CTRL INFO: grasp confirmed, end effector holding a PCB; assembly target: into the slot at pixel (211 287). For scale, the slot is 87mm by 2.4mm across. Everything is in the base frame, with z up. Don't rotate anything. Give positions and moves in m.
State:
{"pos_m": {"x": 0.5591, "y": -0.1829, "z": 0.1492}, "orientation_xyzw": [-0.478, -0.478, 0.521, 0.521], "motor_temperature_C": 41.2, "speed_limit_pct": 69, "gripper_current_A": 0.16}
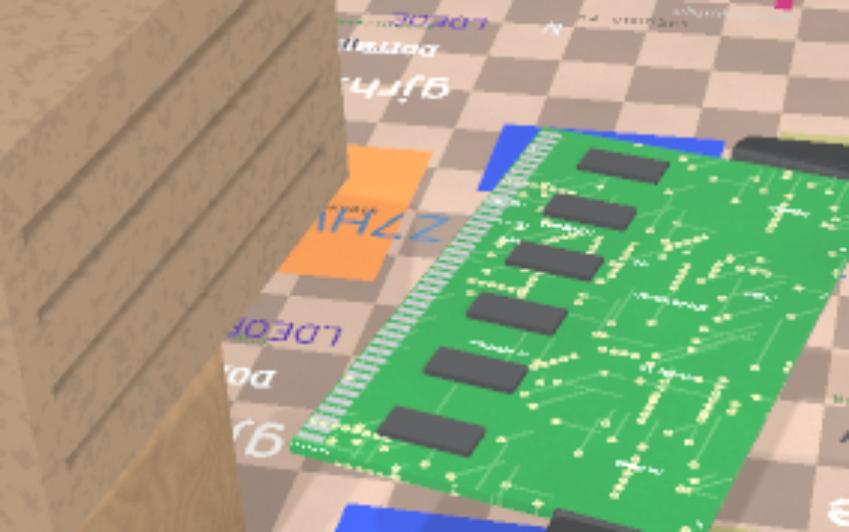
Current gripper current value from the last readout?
0.16 A
